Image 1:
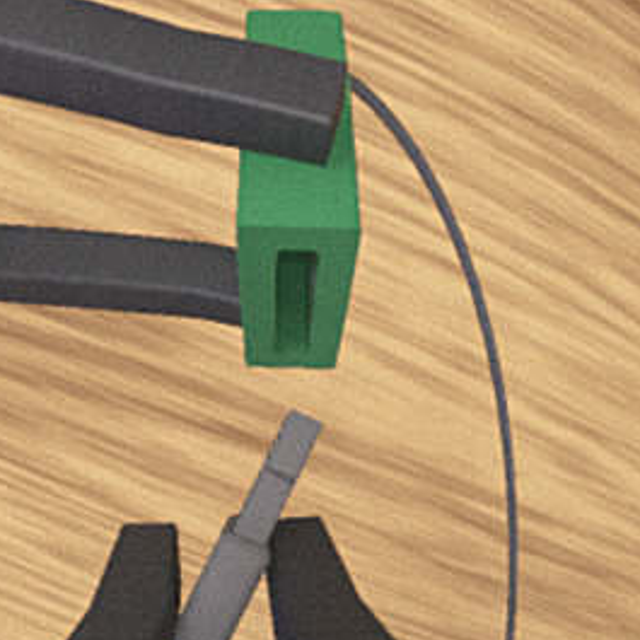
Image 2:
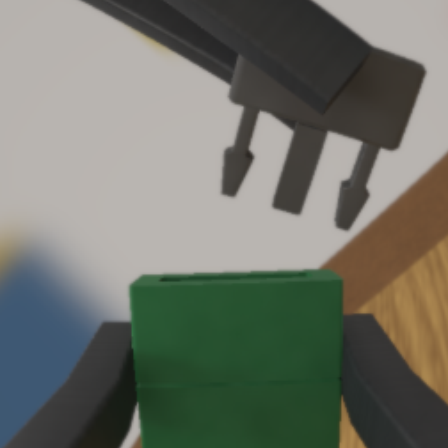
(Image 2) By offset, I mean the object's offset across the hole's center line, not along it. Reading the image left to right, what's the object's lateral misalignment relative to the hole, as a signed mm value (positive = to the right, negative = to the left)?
+11.3 mm
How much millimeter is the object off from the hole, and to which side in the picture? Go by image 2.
11.3 mm to the right
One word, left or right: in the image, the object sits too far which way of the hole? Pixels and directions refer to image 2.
right
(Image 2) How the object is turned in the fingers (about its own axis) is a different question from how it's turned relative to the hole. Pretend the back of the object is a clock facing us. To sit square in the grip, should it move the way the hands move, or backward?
It should move the way the hands move, 3°.
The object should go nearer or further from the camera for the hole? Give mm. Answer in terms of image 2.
Nearer, 2.4 mm.
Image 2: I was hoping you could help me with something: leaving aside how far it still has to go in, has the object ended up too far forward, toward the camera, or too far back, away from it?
back
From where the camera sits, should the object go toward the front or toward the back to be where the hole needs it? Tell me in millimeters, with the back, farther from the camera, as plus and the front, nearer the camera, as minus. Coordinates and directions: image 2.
-2.4 mm
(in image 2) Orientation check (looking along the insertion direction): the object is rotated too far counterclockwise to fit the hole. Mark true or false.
False
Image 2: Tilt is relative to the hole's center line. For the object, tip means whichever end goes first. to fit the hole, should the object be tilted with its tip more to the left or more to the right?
right
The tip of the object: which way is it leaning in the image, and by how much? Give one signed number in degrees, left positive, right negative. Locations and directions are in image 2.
17°
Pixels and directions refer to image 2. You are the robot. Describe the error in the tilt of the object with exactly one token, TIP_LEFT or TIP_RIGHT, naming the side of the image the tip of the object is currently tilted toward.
TIP_LEFT
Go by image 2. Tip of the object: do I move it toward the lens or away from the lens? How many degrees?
Toward the lens, 24°
